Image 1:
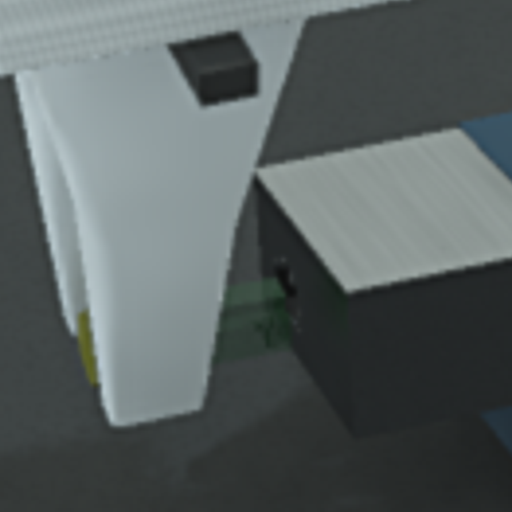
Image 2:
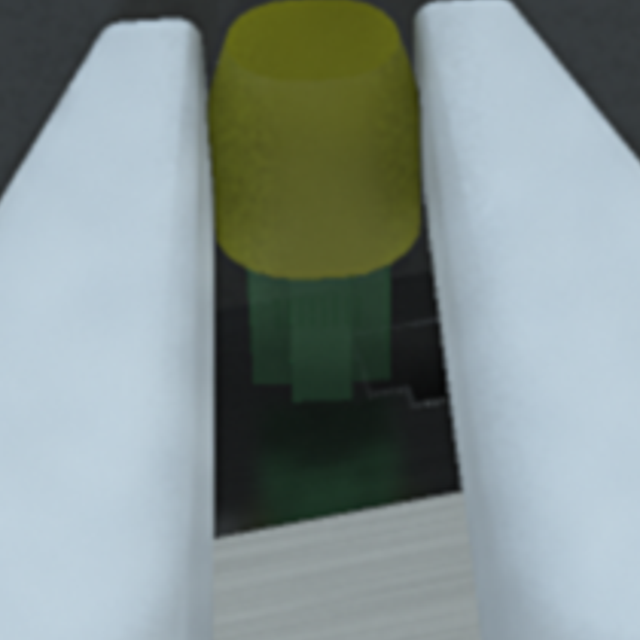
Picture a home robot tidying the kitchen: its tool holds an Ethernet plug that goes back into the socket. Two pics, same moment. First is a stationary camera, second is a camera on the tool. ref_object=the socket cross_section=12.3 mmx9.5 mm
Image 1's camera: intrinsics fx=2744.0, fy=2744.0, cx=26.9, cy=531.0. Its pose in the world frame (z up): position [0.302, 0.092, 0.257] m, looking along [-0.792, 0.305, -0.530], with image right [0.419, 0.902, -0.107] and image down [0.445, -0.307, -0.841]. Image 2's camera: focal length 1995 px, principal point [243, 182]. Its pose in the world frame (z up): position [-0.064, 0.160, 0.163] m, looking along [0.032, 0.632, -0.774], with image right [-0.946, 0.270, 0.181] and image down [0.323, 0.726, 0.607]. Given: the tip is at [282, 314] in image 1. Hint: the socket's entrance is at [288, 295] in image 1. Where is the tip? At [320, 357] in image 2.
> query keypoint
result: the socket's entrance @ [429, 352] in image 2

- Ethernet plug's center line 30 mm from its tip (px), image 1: [107, 345]
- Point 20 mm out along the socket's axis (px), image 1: [175, 319]
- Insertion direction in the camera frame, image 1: [0.97, -0.21, 0.14]
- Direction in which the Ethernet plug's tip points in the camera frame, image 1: [0.98, -0.18, 0.12]
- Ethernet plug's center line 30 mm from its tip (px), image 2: [313, 77]
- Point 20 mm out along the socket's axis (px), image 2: [426, 178]
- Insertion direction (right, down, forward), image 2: [0.07, 0.78, 0.63]
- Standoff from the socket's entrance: 4.2 mm
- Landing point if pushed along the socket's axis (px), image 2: [322, 391]
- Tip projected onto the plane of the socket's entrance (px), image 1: [306, 309]
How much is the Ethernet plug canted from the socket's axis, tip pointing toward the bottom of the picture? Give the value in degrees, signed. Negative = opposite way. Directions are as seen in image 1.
+1
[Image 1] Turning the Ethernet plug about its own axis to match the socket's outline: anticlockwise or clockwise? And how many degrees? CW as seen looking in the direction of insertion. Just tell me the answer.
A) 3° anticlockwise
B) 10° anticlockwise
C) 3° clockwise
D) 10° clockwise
B
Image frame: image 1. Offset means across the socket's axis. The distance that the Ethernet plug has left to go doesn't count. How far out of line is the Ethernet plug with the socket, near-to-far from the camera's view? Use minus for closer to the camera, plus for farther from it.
-10.2 mm
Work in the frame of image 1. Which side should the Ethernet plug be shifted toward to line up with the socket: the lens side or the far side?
the far side
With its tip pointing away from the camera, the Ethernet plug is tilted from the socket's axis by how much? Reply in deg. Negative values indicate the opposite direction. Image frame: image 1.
-1
